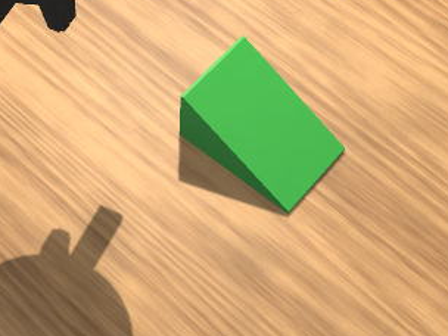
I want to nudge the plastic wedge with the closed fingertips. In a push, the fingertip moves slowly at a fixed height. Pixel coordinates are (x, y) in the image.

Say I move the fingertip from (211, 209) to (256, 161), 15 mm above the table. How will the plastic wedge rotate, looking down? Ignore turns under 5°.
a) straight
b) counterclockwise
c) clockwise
b
